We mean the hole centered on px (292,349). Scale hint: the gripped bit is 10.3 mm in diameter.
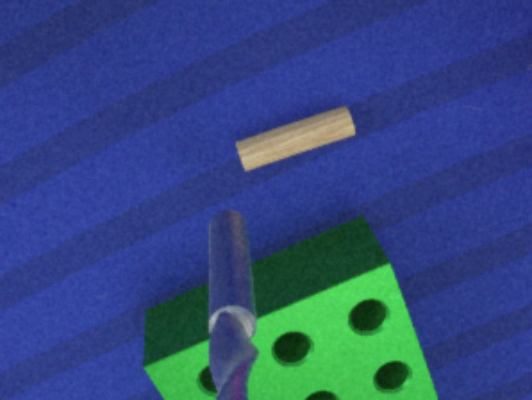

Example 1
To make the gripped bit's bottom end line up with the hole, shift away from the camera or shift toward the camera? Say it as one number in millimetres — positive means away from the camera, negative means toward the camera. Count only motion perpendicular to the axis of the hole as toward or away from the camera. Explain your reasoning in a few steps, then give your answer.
Leading end at (228, 225), hole at (292, 349)
Gap along the axis ≈ 0.4 mm
Pushed straight in, it lands at (227, 224)
Its miss has a component of 135.8 px toward the camera
Scale that way ≈ 3.01 px/mm
Offset = 135.8 / 3.01 = 45.1 mm
Final answer: 45.1

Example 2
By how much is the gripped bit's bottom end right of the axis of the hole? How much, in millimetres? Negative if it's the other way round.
-10.2

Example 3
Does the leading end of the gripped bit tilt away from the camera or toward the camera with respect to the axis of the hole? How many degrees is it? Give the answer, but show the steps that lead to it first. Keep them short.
If it were straight, the gripped bit would be seen about 24° from end-on
It's seen about 25° from end-on
Its back end leans 25 - 24 = 1° away from the camera, so its leading end points toward the camera
Final answer: toward, 1°

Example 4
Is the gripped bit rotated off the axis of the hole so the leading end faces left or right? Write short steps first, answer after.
Leading end at (228, 225)
50 mm back along its center line: (232, 323)
If it were straight, that would be at (244, 320)
The difference has a component of 12.3 px left
At about 4.69 px/mm, that's 12.3 / 4.69 = 2.6 mm
Its back end leans asin(2.6 / 50) = 3° that way, so its leading end points right
Final answer: right

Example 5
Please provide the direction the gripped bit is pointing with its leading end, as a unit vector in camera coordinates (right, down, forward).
[0.00, -0.59, 0.81]

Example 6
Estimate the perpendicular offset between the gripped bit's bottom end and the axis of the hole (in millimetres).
46.2 mm
